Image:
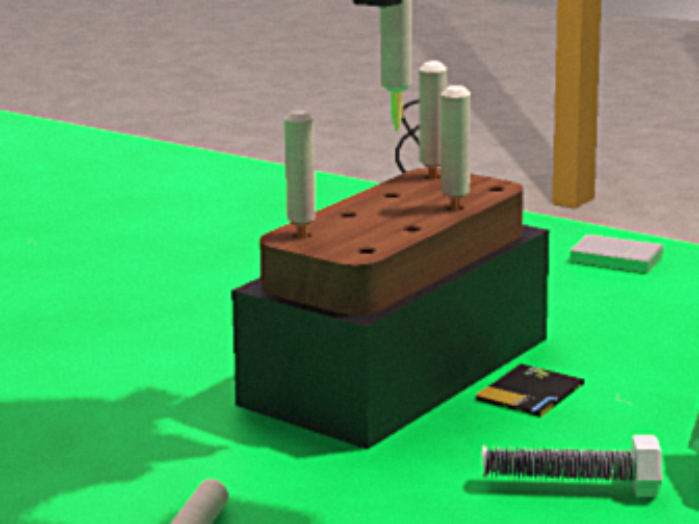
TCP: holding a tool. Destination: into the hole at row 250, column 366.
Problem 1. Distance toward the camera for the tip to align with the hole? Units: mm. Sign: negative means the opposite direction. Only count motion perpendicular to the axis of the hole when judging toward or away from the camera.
-6.0

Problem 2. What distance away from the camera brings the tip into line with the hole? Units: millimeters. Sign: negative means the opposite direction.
6.0

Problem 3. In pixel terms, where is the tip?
(396, 132)

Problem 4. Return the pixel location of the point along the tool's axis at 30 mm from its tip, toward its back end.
(396, 37)

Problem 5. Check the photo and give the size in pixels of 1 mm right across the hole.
3.1

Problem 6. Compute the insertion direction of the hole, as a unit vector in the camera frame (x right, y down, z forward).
[0.06, 0.95, 0.30]

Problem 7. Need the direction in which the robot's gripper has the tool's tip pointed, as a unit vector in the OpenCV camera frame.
[0.06, 0.95, 0.30]

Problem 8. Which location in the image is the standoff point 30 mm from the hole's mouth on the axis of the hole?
(365, 161)

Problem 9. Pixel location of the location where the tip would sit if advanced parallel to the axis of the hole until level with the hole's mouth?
(397, 256)

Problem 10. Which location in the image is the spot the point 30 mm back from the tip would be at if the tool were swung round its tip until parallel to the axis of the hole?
(396, 37)
